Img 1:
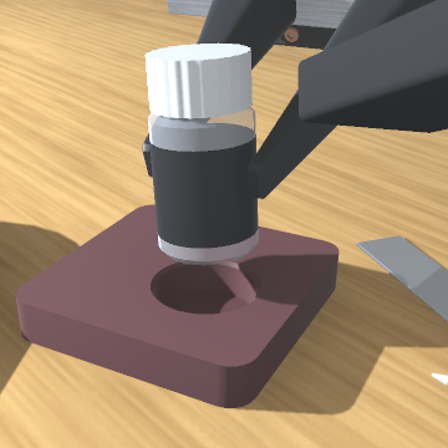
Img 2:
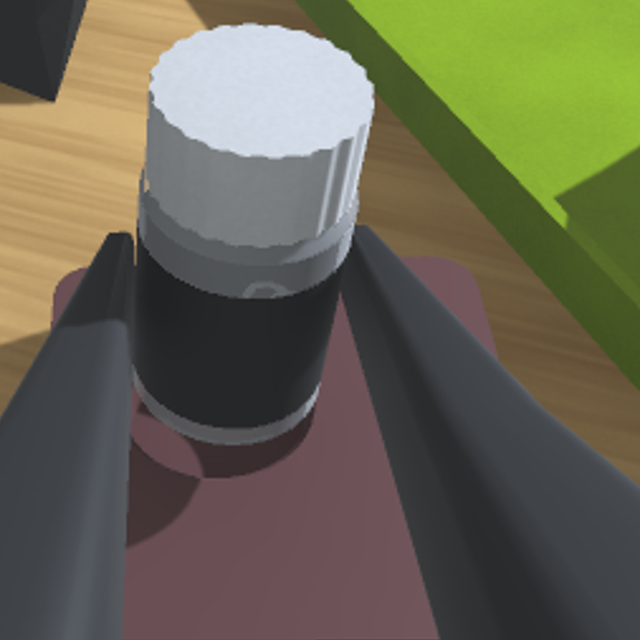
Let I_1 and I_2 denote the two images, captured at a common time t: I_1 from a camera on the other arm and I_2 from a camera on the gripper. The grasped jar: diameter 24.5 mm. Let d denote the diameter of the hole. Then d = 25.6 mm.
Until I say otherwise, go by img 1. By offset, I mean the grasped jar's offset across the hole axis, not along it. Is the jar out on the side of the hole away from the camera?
Yes

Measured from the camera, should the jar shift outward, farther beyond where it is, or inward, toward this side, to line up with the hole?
Inward

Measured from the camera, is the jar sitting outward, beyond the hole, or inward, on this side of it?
Outward

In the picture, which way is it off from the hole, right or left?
right

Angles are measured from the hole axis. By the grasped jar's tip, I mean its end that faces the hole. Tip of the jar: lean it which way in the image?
Left

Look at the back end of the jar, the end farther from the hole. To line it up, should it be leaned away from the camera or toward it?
Toward it

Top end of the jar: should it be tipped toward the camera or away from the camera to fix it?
toward
